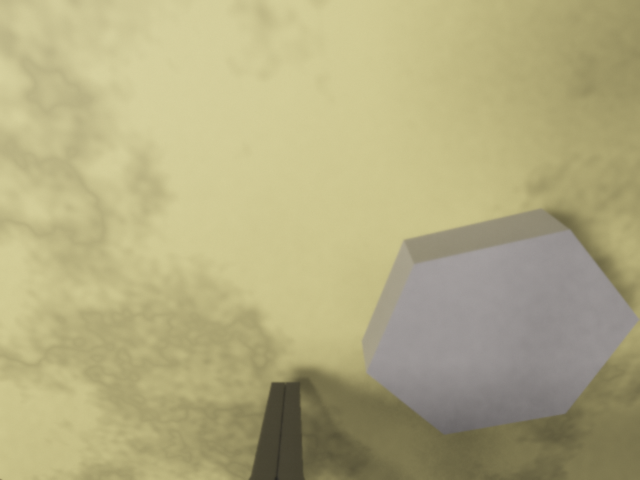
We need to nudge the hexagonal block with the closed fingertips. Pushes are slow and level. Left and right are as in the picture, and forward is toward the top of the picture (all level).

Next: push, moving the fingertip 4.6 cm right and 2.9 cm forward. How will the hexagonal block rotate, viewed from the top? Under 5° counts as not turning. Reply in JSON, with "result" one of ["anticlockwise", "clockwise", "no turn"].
{"result": "clockwise"}
